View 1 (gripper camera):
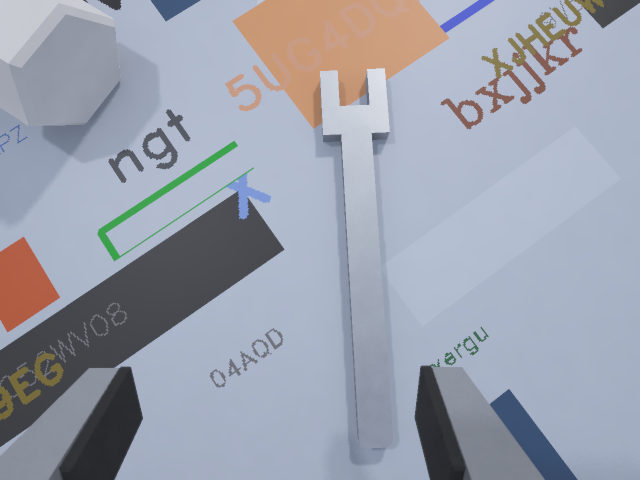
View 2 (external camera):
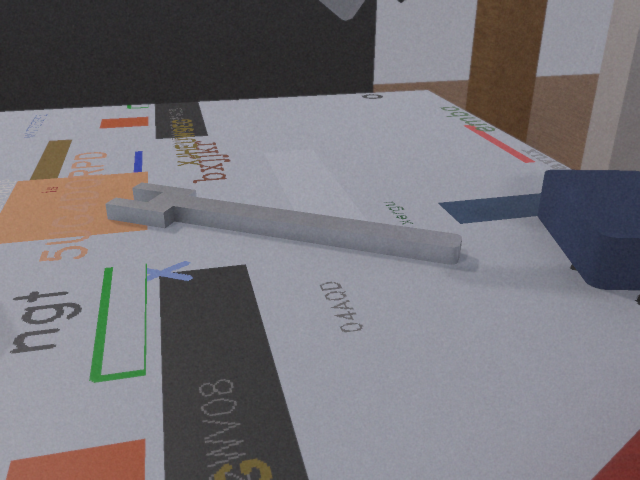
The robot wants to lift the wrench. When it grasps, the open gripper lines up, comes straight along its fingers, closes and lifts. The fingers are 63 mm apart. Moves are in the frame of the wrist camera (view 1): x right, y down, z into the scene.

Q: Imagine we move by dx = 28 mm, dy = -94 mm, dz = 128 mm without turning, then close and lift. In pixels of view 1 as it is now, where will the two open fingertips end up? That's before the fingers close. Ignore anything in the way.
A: (295, 125) and (416, 125)

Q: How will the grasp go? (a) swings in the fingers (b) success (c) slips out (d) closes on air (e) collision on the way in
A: b
